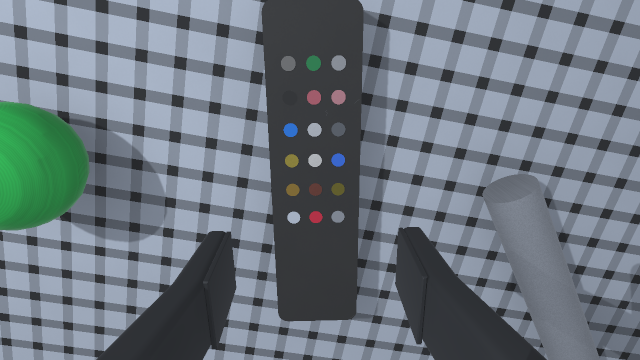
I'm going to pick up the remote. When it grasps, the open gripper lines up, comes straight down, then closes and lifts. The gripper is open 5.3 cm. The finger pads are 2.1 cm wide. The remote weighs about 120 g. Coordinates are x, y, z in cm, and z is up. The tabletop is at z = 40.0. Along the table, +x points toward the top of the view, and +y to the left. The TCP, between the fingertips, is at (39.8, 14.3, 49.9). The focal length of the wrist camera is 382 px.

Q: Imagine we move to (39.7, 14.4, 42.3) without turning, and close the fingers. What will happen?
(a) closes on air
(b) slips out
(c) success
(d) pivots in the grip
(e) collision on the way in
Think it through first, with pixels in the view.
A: Open fingertips: (262, 184) and (364, 182)
Their height above the table: 2.3 cm
Way in: clear.
Between the pads: nothing. They close 0.4 cm short of it.
Answer: a
